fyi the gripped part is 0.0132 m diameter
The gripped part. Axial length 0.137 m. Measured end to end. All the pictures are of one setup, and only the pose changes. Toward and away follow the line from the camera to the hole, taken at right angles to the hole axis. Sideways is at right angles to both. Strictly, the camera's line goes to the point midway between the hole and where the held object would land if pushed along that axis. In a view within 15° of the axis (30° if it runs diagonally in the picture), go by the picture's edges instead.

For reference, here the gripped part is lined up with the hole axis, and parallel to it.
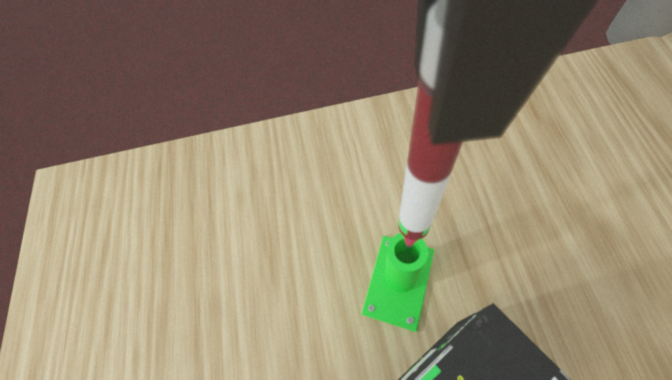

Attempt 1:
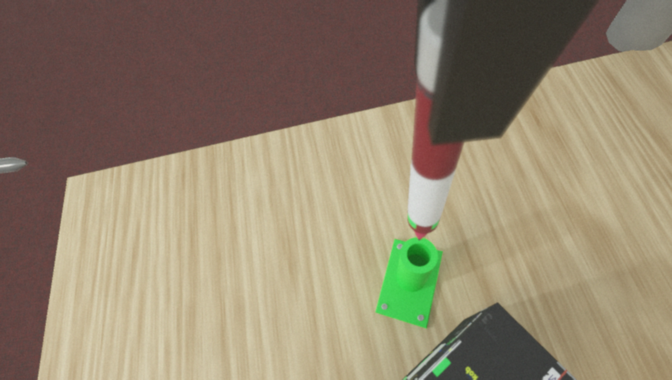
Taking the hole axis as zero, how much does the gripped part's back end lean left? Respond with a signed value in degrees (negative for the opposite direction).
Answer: 1

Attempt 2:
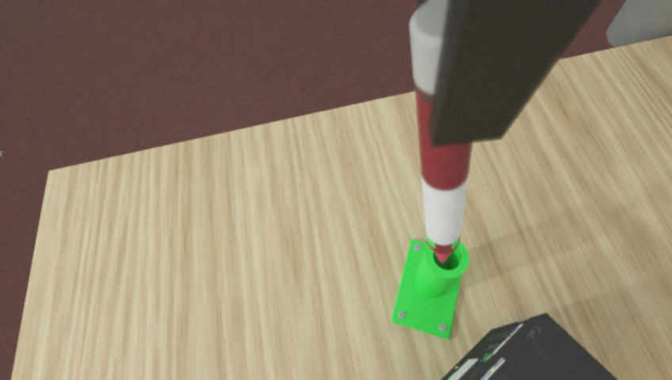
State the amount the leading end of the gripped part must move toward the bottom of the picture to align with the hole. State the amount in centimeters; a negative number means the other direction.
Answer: -0.38
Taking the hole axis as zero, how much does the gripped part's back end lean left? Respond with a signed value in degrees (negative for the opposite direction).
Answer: 8

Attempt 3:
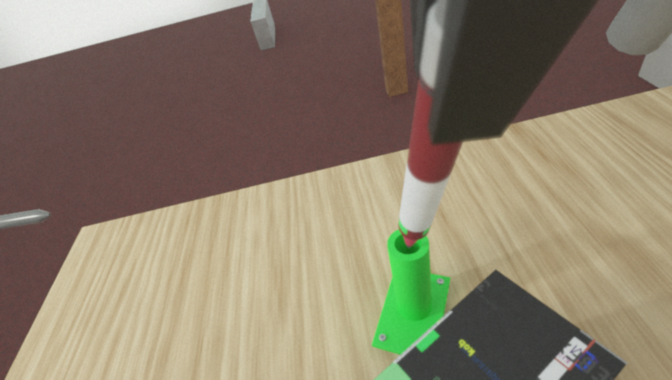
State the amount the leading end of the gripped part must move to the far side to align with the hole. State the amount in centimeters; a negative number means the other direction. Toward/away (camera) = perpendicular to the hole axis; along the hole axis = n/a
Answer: 0.24
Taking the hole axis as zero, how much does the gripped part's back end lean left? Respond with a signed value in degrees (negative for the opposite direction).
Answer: -6

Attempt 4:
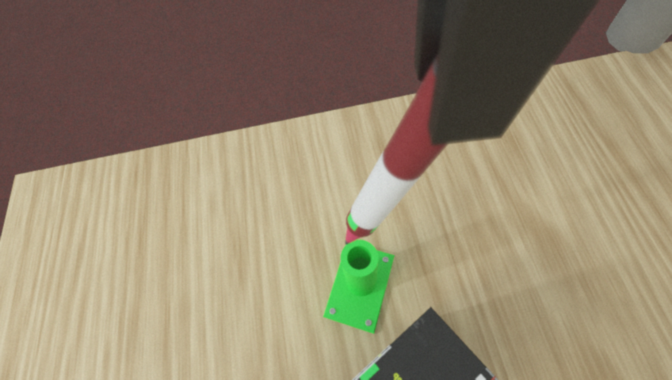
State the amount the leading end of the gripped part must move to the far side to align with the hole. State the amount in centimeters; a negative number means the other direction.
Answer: -0.12
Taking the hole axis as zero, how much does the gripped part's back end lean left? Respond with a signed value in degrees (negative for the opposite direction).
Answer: -14
